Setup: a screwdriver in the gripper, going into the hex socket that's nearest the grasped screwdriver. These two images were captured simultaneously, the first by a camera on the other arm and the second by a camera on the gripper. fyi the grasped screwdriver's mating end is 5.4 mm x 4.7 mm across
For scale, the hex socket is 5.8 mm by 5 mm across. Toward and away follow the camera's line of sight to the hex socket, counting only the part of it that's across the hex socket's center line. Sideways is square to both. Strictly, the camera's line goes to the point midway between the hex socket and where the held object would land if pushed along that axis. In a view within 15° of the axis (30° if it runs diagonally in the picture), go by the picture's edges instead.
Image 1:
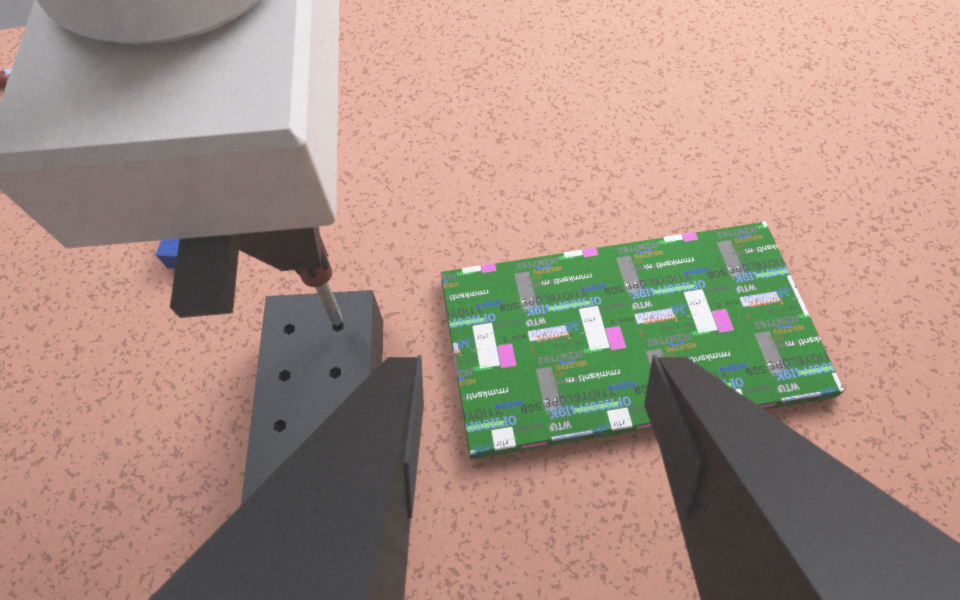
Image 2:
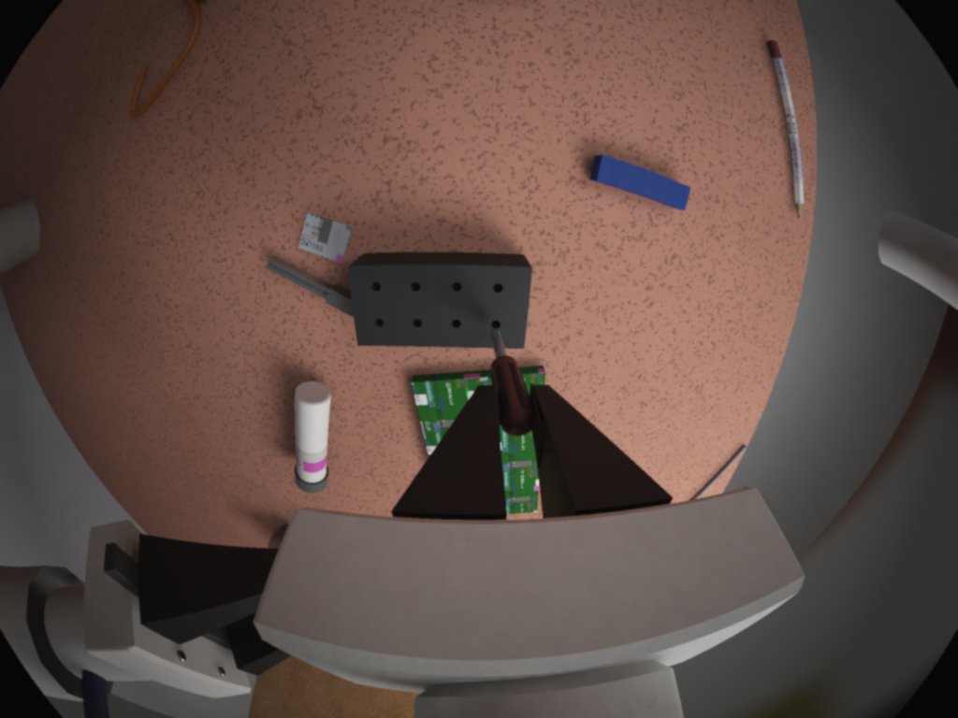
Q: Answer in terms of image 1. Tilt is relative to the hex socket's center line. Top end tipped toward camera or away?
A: away

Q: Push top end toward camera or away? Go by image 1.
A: toward

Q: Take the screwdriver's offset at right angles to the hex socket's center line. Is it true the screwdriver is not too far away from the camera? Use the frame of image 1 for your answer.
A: Yes

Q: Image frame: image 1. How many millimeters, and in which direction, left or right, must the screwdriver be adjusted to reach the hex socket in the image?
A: 0.9 mm, left
